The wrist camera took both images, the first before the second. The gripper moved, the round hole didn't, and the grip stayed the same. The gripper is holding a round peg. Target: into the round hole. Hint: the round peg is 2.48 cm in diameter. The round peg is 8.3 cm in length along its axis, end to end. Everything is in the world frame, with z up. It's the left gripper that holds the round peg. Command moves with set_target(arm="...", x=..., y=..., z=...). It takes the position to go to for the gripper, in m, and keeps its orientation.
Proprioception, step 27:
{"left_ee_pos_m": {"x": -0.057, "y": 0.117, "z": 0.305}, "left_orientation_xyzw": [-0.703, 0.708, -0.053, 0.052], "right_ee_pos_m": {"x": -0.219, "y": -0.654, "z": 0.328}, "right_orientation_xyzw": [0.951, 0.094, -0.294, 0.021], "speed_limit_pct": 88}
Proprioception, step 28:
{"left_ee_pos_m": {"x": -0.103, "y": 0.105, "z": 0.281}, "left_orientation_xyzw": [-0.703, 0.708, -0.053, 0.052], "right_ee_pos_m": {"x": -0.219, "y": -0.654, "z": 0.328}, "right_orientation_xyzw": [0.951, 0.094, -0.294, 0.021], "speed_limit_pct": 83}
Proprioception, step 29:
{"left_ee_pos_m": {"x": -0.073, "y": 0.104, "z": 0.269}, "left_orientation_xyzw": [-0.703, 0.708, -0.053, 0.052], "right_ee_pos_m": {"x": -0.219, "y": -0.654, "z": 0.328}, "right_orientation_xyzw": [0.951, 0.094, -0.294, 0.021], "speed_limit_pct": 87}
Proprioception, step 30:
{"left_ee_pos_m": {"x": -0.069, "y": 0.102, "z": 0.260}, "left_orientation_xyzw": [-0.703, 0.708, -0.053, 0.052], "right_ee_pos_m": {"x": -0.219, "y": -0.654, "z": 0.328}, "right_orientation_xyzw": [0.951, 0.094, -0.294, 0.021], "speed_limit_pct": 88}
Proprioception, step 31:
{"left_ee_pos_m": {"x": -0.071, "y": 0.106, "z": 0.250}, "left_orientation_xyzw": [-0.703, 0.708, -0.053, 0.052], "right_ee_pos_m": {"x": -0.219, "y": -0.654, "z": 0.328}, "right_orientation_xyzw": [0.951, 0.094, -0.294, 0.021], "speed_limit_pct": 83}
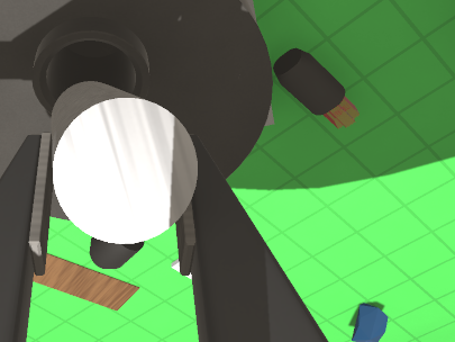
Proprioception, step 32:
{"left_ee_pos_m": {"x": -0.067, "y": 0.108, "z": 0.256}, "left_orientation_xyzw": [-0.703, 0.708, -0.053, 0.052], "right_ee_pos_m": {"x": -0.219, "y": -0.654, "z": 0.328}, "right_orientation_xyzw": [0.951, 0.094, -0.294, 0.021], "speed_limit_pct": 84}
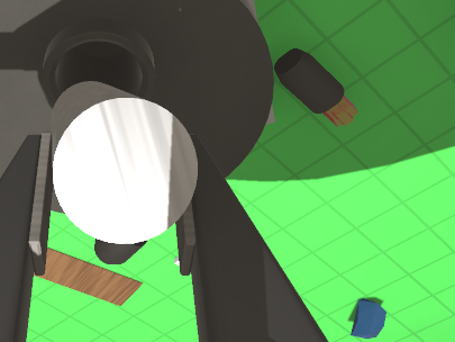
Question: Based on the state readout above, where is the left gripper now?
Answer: {"x": -0.067, "y": 0.108, "z": 0.256}

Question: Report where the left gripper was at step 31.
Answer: {"x": -0.071, "y": 0.106, "z": 0.250}

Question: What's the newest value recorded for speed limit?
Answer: 84%
